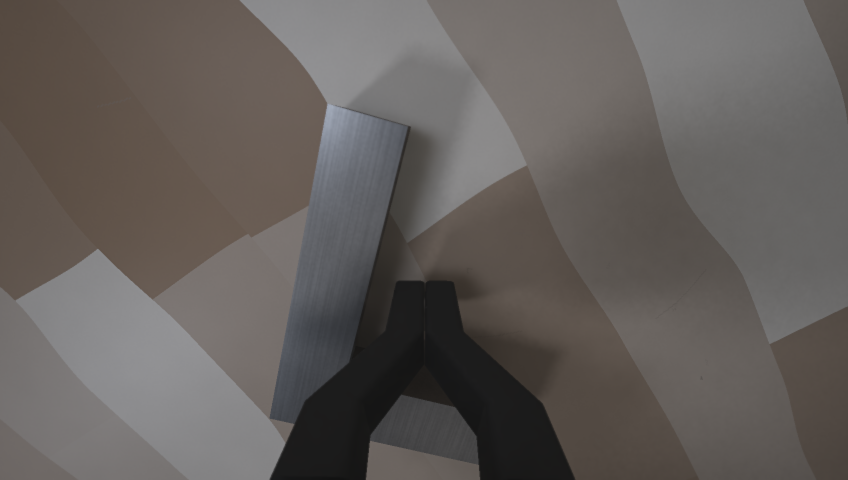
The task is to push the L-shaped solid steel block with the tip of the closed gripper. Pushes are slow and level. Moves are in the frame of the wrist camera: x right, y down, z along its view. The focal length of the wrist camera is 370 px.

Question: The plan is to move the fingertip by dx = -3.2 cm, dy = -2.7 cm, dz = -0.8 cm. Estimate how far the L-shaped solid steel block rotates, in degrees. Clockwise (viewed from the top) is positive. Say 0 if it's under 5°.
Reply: -14
